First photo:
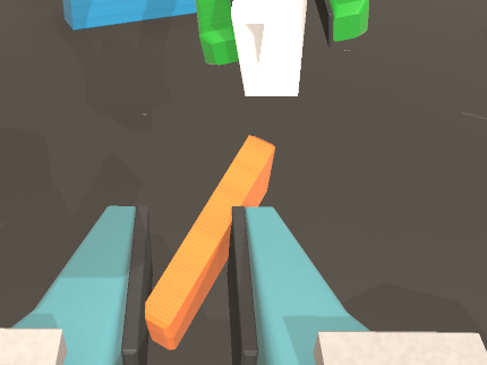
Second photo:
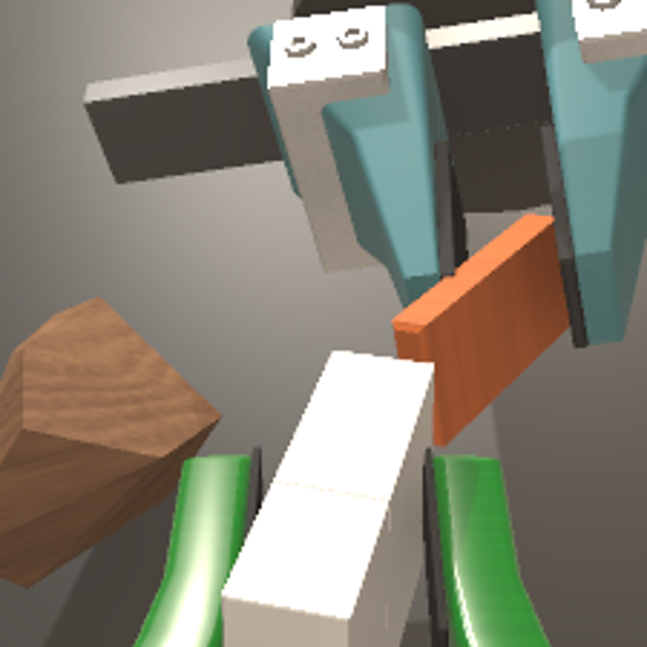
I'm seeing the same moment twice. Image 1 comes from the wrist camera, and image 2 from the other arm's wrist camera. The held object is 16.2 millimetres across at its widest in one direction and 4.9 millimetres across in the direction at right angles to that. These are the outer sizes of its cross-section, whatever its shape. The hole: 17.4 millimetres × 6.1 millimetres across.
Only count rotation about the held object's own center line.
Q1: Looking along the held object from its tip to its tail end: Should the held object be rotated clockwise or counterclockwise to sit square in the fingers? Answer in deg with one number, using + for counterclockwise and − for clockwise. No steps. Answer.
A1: 2
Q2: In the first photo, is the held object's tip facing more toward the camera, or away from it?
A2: Away
